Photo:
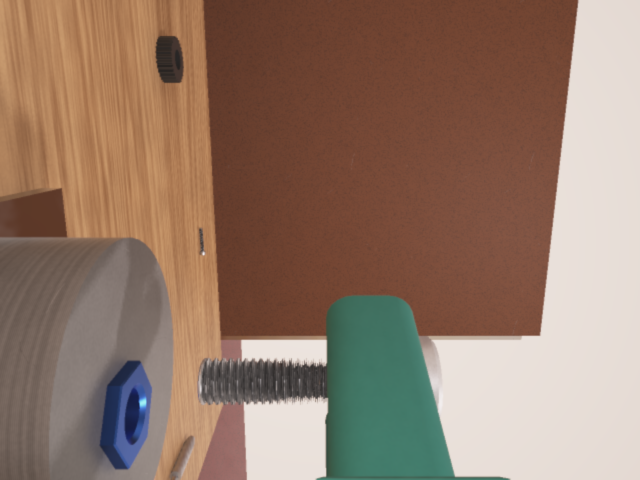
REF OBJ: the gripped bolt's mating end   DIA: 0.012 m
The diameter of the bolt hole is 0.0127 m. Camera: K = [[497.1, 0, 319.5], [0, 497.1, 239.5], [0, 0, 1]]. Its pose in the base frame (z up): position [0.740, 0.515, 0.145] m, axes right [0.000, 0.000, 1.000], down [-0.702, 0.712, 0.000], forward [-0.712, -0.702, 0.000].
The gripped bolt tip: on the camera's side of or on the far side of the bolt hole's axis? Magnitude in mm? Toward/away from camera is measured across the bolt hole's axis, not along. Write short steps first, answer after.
Tip at (202,381), bolt hole at (135,413)
Gap along the axis ≈ 18.2 mm
Pushed straight in, it lands at (131,381)
Its miss has a component of 7.7 px towards the camera
Scale that way ≈ 1.38 px/mm
Offset = 7.7 / 1.38 = 5.6 mm
=> camera's side, 5.6 mm

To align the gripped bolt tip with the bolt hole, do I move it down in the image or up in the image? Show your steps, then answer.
Tip at (202,381), bolt hole at (135,413)
Gap along the axis ≈ 18.2 mm
Pushed straight in, it lands at (131,381)
Its miss has a component of 32.5 px up in the image
Scale that way ≈ 4.08 px/mm
Offset = 32.5 / 4.08 = 8.0 mm
=> down

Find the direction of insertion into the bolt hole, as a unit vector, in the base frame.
[0.00, 0.00, -1.00]

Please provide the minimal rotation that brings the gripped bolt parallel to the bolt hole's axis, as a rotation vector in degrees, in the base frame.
[0, 0, 0]

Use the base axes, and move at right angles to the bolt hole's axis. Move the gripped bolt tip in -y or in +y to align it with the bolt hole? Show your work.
Move down in the image ≈ 8.0 mm, along [-0.45, 0.89, 0.00]
Move away from the camera ≈ 5.5 mm, along [-0.89, -0.45, 0.00]
y: 8.0 × 0.89 + 5.5 × -0.45 = 4.6 mm
=> +y

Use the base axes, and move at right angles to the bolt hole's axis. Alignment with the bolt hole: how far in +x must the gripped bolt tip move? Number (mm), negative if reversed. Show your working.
Move down in the image ≈ 8.0 mm, along [-0.45, 0.89, 0.00]
Move away from the camera ≈ 5.5 mm, along [-0.89, -0.45, 0.00]
x: 8.0 × -0.45 + 5.5 × -0.89 = -8.5 mm
=> -8.5

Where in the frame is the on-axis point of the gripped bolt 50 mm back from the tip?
(398,381)

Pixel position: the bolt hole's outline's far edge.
(144,412)

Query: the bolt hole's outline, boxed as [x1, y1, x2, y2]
[126, 388, 144, 439]

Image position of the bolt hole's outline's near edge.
(126,414)

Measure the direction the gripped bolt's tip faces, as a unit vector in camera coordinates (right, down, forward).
[-1.00, 0.00, 0.00]

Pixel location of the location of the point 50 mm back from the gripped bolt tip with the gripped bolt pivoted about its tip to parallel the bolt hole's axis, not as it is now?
(398,381)
